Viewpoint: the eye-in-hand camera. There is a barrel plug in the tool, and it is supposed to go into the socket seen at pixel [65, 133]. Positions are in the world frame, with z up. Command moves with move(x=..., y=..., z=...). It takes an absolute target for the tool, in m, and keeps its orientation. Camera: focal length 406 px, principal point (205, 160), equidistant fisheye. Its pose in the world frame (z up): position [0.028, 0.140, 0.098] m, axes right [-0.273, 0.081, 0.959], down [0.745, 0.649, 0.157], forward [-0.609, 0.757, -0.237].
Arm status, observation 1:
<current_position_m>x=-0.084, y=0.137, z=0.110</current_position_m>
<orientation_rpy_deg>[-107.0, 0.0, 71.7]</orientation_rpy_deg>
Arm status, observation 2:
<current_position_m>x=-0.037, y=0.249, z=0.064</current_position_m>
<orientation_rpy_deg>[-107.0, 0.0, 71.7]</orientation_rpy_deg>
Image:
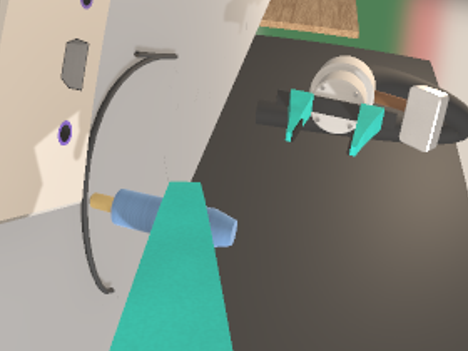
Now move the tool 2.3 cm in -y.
move(x=-0.037, y=0.226, z=0.064)
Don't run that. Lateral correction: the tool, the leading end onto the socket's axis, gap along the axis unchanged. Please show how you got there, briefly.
Now at x=-0.037, y=0.249, z=0.064
Move by x=-0.012, y=-0.018, z=0.000
x: -0.037 - 0.012 = -0.049
y: 0.249 - 0.018 = 0.231
z: 0.064 + 0.000 = 0.064
So: move(x=-0.049, y=0.231, z=0.064)
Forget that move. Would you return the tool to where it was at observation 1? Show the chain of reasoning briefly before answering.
Now at x=-0.037, y=0.249, z=0.064
Move by x=-0.047, y=-0.112, z=0.046
x: -0.037 - 0.047 = -0.084
y: 0.249 - 0.112 = 0.137
z: 0.064 + 0.046 = 0.110
So: move(x=-0.084, y=0.137, z=0.110)
